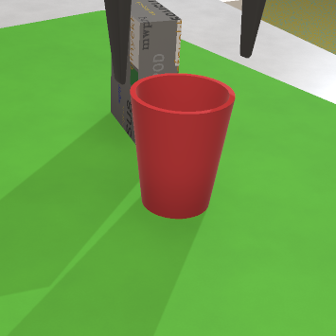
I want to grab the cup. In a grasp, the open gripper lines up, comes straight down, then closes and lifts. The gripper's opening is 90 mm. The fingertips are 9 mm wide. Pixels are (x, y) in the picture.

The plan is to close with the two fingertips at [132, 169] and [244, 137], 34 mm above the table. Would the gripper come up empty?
No.
